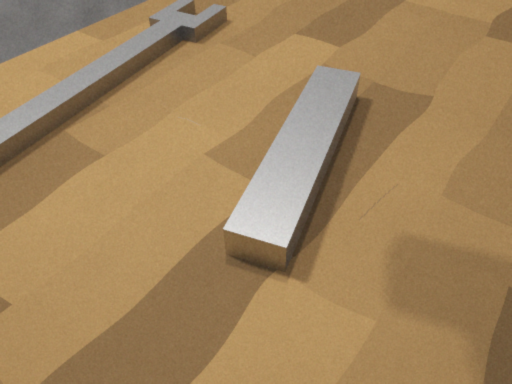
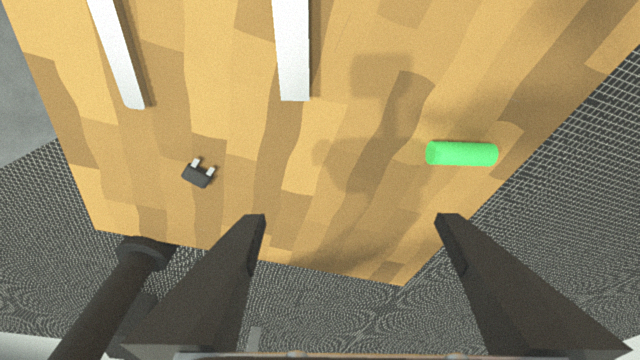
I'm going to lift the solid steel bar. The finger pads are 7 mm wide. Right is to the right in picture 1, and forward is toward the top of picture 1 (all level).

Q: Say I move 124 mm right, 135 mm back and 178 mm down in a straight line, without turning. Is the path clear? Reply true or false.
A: false
